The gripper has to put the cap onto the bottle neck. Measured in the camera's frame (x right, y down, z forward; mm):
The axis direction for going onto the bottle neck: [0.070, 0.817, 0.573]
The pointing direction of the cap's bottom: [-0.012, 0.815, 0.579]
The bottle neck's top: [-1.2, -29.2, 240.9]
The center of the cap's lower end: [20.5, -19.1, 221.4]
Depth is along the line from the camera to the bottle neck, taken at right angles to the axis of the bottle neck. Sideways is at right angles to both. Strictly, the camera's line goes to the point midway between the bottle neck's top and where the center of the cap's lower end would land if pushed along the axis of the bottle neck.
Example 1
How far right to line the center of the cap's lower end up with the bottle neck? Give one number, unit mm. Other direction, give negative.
-22.1

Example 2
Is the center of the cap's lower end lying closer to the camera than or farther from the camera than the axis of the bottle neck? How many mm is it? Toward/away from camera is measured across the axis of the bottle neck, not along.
closer, 21.6 mm

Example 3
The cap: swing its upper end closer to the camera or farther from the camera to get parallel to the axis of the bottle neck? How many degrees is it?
0°
